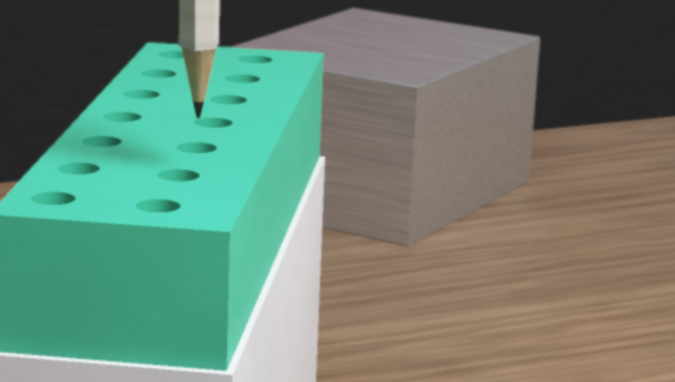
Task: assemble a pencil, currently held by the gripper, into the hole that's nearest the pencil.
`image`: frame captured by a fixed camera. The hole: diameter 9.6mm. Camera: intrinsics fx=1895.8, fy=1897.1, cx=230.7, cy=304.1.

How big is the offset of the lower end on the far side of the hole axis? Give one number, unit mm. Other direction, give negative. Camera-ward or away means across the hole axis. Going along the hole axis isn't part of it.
2.3
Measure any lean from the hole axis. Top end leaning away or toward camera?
toward
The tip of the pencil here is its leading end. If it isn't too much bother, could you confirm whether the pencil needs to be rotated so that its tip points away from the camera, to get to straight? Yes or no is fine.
No
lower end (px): [198, 117]
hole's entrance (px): [178, 175]
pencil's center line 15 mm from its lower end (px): [198, 52]
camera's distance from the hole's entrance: 42.6 cm
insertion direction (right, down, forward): [-0.02, 0.94, 0.35]
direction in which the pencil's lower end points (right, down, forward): [-0.02, 0.91, 0.41]
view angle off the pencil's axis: 71 degrees
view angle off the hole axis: 73 degrees
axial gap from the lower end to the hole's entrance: 12.7 mm
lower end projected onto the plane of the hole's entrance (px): [197, 172]
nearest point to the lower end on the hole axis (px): [179, 120]
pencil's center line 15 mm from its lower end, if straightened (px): [199, 51]
